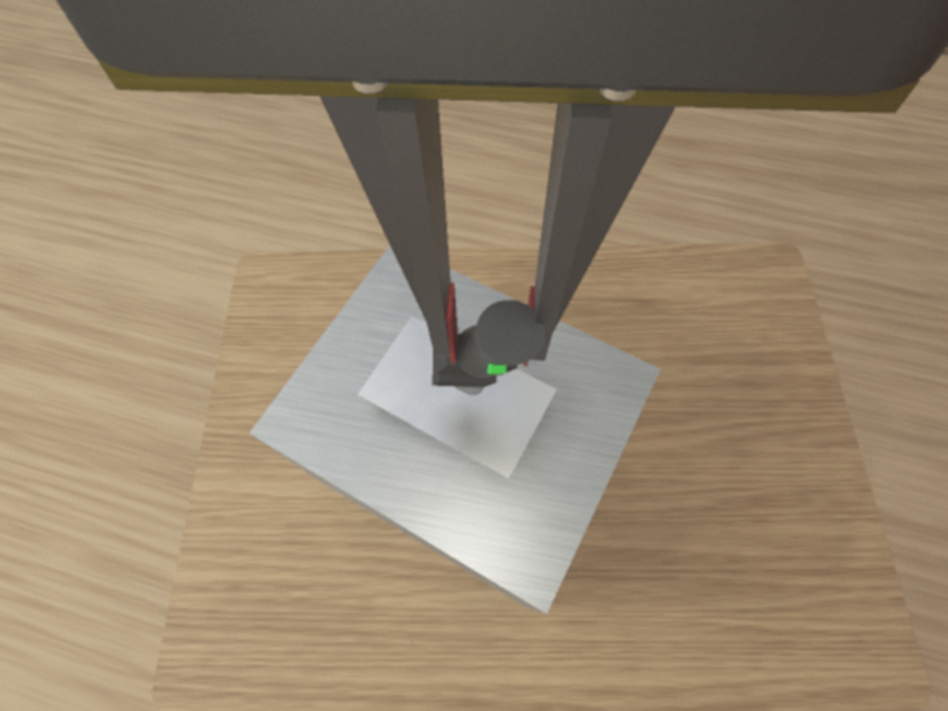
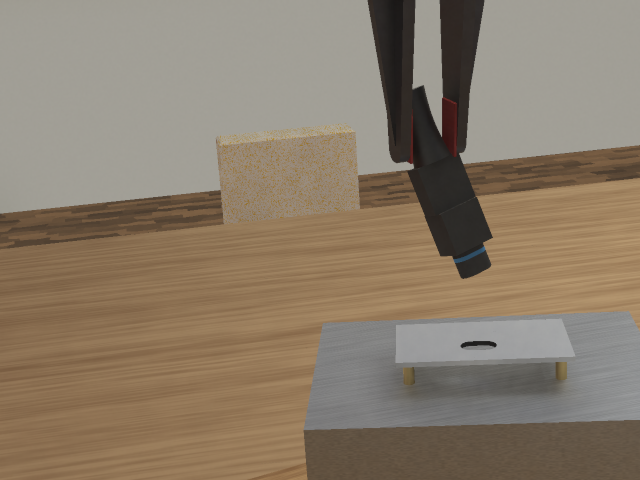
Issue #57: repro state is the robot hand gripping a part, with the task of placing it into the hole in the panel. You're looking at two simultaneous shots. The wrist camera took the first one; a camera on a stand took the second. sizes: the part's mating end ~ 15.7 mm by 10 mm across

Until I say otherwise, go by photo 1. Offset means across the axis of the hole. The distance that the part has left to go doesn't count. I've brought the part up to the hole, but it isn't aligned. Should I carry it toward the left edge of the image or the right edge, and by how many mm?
The right edge, 5 mm
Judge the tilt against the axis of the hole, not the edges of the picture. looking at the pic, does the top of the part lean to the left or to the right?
right
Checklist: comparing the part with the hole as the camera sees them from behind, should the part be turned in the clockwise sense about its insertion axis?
Yes
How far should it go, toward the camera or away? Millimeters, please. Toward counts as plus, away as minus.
-7 mm
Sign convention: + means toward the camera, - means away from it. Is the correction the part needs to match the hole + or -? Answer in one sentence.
The correction is -.
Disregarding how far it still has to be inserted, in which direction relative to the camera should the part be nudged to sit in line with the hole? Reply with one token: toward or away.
away
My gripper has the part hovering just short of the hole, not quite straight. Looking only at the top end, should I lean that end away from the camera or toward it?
Away from the camera.
